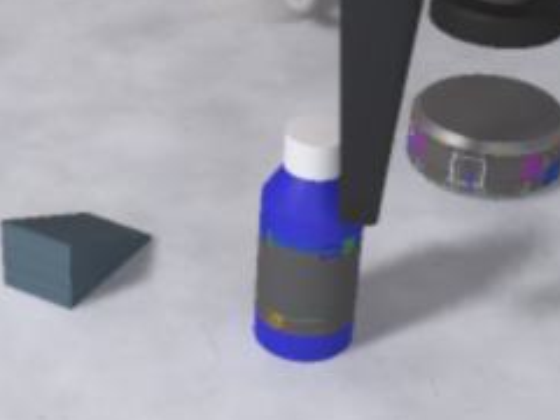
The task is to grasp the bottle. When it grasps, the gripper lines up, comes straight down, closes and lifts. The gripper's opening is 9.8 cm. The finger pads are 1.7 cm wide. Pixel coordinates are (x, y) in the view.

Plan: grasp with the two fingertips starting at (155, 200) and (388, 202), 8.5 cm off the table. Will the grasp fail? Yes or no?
Yes
